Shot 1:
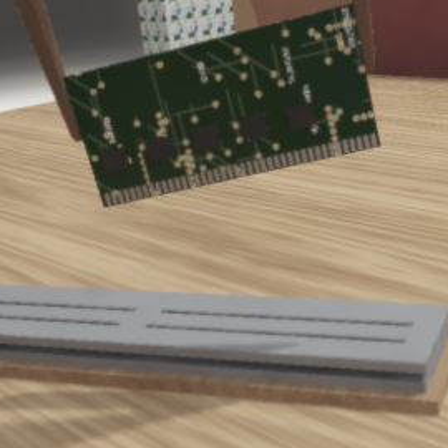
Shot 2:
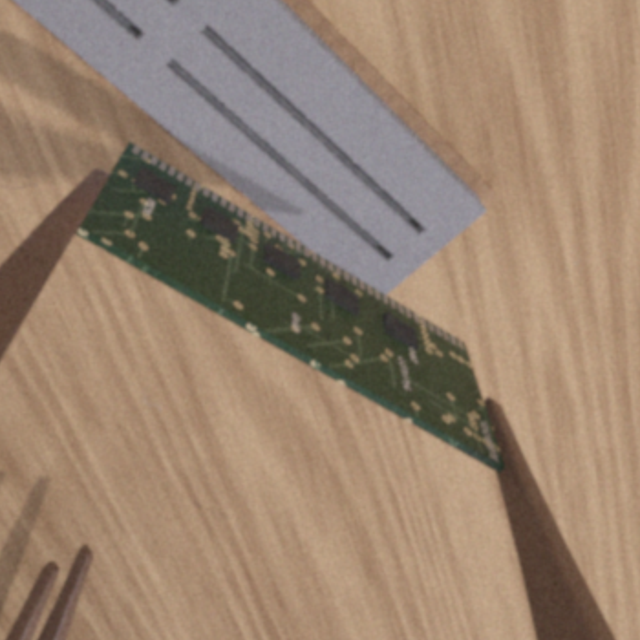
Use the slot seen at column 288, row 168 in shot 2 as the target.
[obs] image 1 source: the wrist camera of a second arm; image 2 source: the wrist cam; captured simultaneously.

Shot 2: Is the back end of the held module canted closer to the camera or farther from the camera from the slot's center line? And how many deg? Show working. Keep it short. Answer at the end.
Leading end at (303, 249)
30 mm back along its center line: (303, 328)
If it were straight, that would be at (323, 343)
The difference has a component of 17.6 px closer to the camera
At about 4.55 px/mm, that's 17.6 / 4.55 = 3.9 mm
Its back end leans asin(3.9 / 30) = 7° that way, so its leading end points farther from the camera
Answer: closer, 7°

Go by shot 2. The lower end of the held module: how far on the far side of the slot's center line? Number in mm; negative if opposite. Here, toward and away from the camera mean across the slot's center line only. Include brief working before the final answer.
Shot 2: leading end at (303, 249), slot at (288, 168)
Shot 1: leading end at (238, 177), slot at (267, 332)
Let g be the gap along the axis, d the offset away from shot 2's camera, and s the offset to the right in shot 2
s ≈ -0.4 mm
In shot 2 it looks 17.1 mm out along the axis: 0.48 g + 0.88 d = 17.1
In shot 1 it looks 45.5 mm out along the axis: 0.92 g - 0.32 d + 0.23 s = 45.5
Solving: g = 47.3 mm, d = -6.4 mm
Answer: -6.4

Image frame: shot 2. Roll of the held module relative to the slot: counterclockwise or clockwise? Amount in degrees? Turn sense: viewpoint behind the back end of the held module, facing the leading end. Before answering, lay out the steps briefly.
Across its leading end, its midline runs from (136, 149) to (455, 340)
Matched to the slot, that would run from (163, 116) to (427, 366)
So it's rolled about 13° counterclockwise
Answer: counterclockwise, 13°

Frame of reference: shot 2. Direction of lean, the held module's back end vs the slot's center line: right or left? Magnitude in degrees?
left, 5°
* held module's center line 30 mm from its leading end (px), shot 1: (211, 73)
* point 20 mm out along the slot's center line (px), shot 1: (261, 271)
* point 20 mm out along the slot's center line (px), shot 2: (296, 207)
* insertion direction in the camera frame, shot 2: [-0.16, -0.40, 0.90]
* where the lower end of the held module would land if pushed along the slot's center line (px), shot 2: (282, 148)
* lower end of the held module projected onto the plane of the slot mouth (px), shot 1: (253, 327)

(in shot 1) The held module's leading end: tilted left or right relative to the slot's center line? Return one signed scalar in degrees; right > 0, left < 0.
9

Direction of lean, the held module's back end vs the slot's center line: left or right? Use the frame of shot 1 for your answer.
left

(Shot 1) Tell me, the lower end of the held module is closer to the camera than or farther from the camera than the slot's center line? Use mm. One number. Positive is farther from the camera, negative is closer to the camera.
4.9

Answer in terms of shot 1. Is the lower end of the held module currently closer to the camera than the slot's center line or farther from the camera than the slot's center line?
farther
